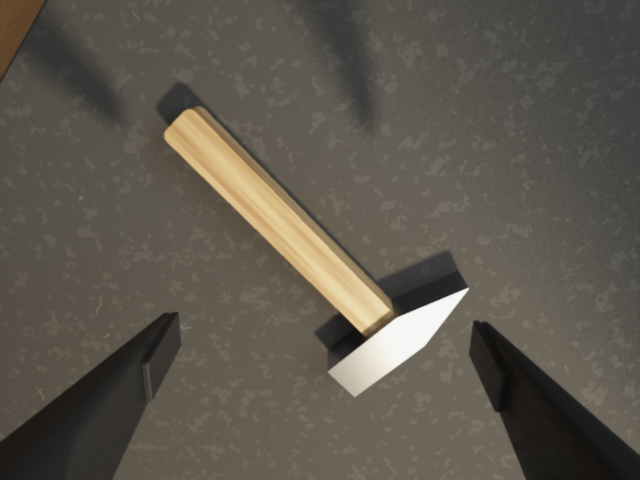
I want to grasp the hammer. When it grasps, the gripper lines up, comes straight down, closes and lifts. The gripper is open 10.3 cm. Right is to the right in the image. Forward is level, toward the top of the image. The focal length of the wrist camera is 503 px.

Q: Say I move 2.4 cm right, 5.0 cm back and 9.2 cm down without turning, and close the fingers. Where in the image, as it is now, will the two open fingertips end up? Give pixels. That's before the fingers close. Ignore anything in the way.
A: [278, 323] and [462, 329]

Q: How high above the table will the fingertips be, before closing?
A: 0.6 cm

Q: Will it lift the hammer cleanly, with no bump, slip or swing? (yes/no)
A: yes

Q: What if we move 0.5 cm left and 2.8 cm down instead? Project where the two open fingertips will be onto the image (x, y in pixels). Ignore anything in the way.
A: [188, 293] and [441, 300]

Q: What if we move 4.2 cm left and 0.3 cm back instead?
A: [65, 333] and [351, 342]

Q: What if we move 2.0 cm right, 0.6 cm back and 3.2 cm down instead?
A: [250, 302] and [498, 309]

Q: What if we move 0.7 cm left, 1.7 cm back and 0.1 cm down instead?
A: [167, 367] and [446, 376]
